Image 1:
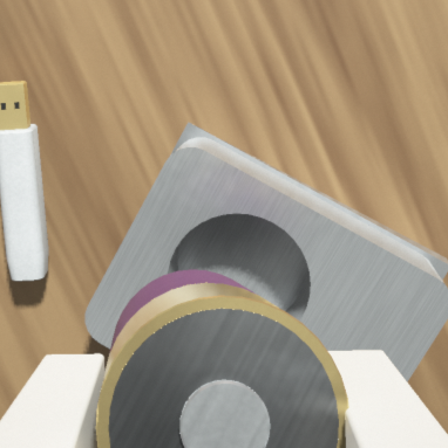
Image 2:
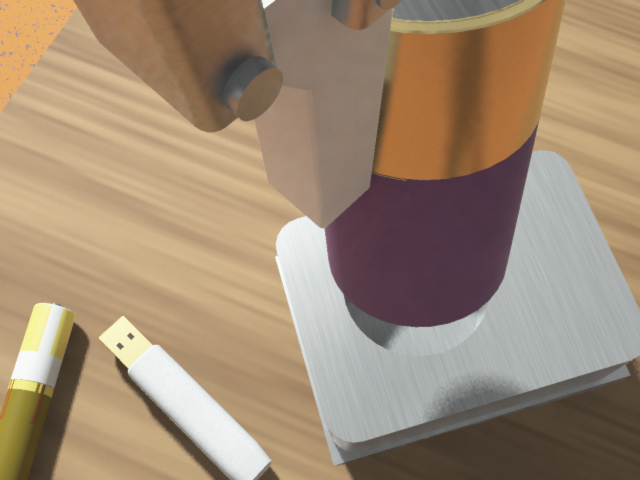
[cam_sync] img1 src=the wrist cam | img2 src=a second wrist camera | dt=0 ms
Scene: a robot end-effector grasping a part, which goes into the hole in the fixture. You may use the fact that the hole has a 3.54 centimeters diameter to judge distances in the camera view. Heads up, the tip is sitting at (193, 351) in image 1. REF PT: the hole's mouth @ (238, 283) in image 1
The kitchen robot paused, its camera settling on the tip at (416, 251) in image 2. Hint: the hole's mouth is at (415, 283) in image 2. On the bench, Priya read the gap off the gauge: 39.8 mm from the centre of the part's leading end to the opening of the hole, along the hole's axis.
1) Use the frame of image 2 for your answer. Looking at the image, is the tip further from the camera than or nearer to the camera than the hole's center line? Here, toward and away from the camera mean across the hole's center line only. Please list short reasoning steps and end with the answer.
Image 2: tip at (416, 251), hole at (415, 283)
Image 1: tip at (193, 351), hole at (238, 283)
Let g be the gap along the axis, d the offset away from image 2's camera, and s the offset to the right in image 2
s ≈ -1.1 mm
In image 2 it looks 5.9 mm out along the axis: 0.32 g + 0.95 d + 0.01 s = 5.9
In image 1 it looks 15.2 mm out along the axis: 0.28 g - 0.65 d + 0.71 s = 15.2
Solving: g = 40.1 mm, d = -7.3 mm
So: nearer
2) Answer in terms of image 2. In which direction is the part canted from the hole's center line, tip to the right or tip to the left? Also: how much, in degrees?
5 degrees right
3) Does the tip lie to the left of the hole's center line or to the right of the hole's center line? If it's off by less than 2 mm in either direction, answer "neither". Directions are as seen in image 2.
neither
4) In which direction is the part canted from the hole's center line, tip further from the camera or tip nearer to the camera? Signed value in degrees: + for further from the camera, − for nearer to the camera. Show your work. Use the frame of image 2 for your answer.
If it were straight, the part would be seen about 21° from end-on
It's seen about 36° from end-on
Its tail end leans 36 - 21 = 15° further from the camera, so its tip points nearer to the camera
So: -15
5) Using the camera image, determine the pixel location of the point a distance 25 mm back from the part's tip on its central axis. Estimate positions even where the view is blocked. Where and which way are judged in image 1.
(202, 373)
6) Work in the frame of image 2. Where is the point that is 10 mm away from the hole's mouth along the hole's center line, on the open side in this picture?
(418, 269)
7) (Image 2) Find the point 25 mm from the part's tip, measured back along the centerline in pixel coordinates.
(420, 157)
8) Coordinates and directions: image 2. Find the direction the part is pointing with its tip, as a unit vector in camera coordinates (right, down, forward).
[0.08, 0.61, 0.79]
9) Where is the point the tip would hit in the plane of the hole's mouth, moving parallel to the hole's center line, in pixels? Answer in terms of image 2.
(405, 311)
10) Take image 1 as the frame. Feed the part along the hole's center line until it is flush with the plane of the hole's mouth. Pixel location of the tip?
(210, 294)
